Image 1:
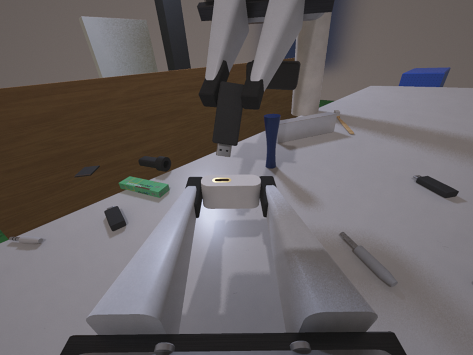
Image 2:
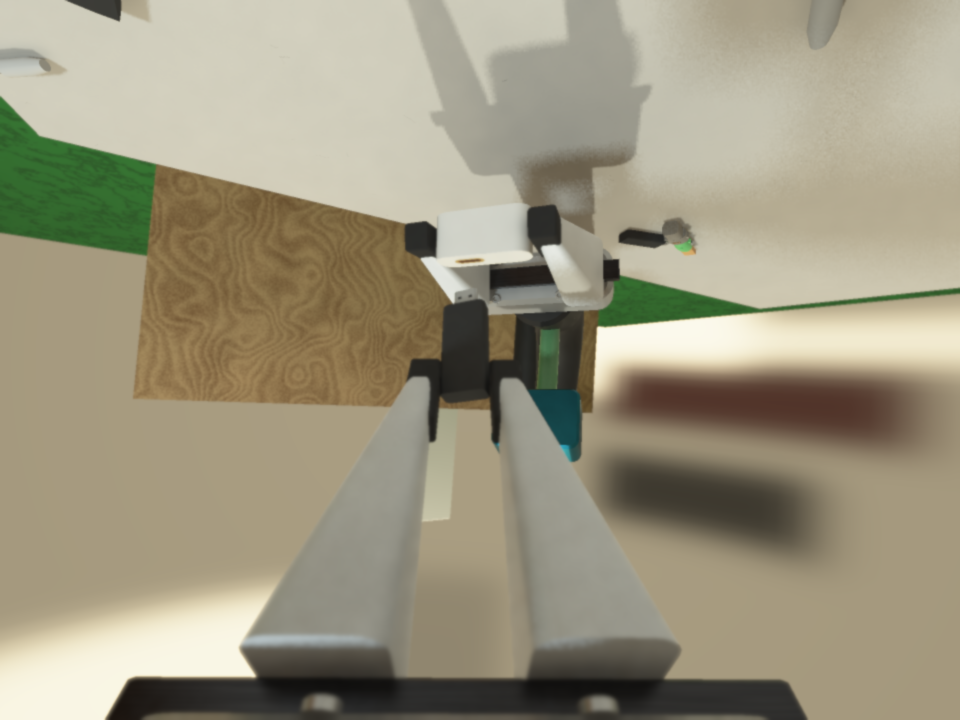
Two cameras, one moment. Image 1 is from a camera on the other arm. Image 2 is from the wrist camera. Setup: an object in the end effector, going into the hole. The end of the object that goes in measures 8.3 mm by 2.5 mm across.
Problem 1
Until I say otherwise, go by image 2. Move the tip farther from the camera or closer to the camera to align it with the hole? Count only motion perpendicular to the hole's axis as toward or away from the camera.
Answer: farther
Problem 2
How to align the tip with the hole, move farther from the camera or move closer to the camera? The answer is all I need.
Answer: farther
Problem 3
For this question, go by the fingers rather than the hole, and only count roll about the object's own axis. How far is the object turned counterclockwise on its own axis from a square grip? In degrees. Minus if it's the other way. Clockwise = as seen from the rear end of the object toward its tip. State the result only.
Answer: 18
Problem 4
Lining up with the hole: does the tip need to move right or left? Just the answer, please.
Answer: right
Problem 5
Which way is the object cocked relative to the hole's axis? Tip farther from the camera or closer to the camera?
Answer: farther
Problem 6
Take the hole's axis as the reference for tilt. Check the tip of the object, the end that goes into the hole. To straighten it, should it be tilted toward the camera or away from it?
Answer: Toward the camera
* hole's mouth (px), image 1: (221, 180)
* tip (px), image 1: (223, 156)
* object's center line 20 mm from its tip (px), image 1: (228, 120)
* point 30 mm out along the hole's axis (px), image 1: (220, 128)
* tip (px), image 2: (466, 291)
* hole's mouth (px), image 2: (469, 260)
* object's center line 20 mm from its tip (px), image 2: (465, 340)
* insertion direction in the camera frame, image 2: [0.01, -1.00, 0.05]
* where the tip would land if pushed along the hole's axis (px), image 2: (466, 255)
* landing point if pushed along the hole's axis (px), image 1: (223, 175)
